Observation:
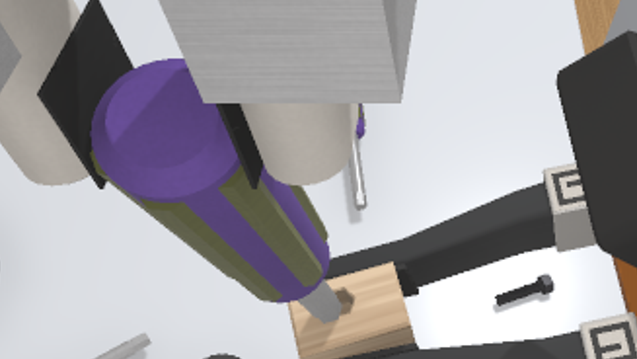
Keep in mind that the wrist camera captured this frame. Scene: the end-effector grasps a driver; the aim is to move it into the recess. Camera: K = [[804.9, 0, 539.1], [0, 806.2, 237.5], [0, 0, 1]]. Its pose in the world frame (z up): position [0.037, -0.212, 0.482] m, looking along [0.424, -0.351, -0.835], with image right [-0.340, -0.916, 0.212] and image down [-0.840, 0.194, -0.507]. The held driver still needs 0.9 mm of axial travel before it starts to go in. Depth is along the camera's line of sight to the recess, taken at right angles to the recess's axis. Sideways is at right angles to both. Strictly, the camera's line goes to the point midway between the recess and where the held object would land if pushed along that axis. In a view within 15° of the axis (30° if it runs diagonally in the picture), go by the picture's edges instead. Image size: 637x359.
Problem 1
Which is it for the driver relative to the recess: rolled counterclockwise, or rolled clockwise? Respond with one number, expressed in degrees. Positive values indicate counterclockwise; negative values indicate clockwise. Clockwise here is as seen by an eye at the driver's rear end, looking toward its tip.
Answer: 0
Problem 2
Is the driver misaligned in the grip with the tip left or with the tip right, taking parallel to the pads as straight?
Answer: left
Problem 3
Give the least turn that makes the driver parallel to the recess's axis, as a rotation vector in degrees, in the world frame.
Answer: [1, 12, -2]
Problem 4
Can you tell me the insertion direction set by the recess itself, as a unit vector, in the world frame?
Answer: [0.00, -0.18, -0.98]
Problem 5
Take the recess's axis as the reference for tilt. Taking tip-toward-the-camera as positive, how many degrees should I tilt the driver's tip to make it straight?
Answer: 12 degrees
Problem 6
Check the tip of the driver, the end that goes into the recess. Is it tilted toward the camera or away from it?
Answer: Away from it
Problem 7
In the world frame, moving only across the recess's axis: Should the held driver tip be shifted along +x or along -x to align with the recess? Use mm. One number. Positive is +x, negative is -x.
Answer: 1.8
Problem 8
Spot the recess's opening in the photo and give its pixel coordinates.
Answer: (338, 302)
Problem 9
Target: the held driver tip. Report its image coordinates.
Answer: (328, 309)
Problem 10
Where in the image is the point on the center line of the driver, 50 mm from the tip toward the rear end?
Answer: (295, 271)
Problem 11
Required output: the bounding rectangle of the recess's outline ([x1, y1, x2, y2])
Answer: [323, 289, 353, 316]
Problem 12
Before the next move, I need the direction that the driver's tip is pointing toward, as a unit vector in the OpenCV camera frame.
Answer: [-0.10, 0.26, 0.96]
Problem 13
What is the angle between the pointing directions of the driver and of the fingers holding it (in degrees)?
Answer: 23°
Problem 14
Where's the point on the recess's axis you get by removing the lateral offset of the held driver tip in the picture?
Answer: (337, 301)
